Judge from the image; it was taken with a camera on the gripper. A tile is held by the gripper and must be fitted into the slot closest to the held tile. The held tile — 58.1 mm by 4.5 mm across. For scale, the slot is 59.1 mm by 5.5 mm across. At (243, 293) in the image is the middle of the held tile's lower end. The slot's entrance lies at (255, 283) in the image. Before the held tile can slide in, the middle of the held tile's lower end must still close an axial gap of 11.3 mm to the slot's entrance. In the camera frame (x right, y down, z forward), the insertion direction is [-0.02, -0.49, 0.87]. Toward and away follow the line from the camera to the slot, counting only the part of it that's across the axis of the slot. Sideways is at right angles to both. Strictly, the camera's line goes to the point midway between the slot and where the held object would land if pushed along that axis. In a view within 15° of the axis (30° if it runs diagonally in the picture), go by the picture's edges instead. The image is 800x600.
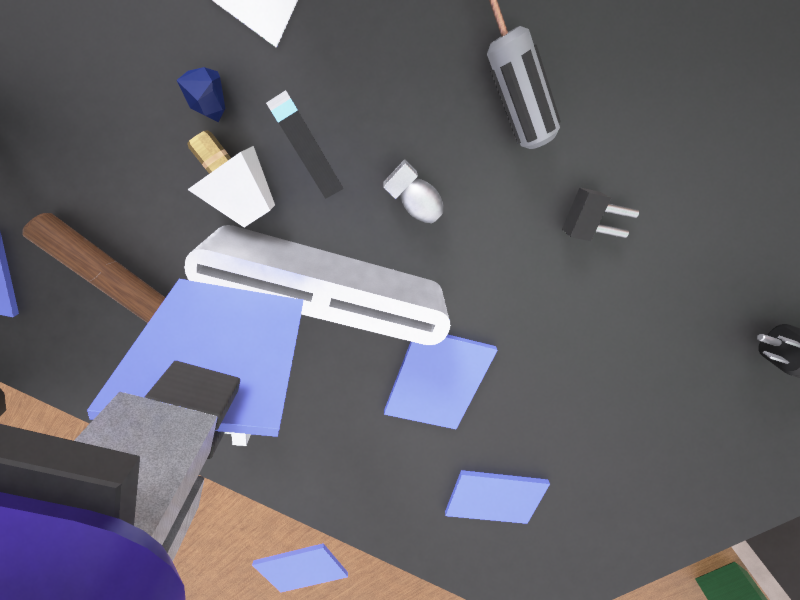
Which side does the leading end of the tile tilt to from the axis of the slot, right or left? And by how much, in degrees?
left, 7°
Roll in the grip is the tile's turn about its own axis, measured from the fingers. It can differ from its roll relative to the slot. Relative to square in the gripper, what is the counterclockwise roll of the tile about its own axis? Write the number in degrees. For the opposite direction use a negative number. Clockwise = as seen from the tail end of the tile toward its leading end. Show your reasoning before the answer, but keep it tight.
Across its leading end, its midline runs from (179, 282) to (303, 303)
Square in the fingers, that would run from (179, 277) to (302, 307)
So it's rolled about 6° counterclockwise
Answer: 6
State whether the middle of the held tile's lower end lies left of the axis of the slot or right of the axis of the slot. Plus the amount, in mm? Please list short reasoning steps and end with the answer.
Leading end at (243, 293), slot at (255, 283)
Gap along the axis ≈ 11.3 mm
Pushed straight in, it lands at (250, 282)
Its miss has a component of 4.6 px left
Scale that way ≈ 2.04 px/mm
Offset = 4.6 / 2.04 = 2.3 mm
Answer: left, 2.3 mm
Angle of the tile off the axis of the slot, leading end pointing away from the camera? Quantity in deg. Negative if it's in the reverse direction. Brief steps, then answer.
Leading end at (243, 293)
50 mm back along its center line: (213, 363)
If it were straight, that would be at (201, 354)
The difference has a component of 3.3 px away from the camera
At about 2.0 px/mm, that's 3.3 / 2.0 = 1.6 mm
Its tail end leans asin(1.6 / 50) = 2° that way, so its leading end points towards the camera
Answer: -2
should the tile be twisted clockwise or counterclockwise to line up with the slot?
clockwise
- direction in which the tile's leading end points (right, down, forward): [-0.09, -0.57, 0.81]
